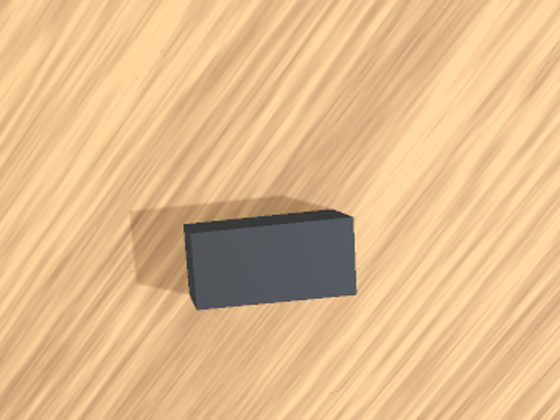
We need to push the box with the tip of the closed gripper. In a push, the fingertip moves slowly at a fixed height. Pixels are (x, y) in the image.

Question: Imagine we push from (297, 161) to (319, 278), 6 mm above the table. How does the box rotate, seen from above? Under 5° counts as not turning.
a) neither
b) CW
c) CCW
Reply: b
